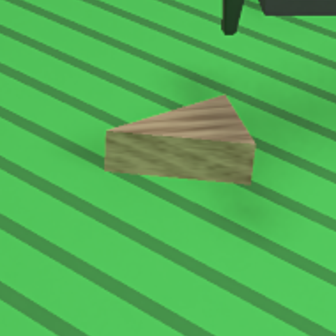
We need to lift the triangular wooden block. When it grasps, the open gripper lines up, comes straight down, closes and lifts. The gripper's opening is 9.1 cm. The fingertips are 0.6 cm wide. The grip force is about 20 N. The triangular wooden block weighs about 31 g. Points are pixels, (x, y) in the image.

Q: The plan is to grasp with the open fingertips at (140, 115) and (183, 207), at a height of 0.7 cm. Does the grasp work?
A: Yes
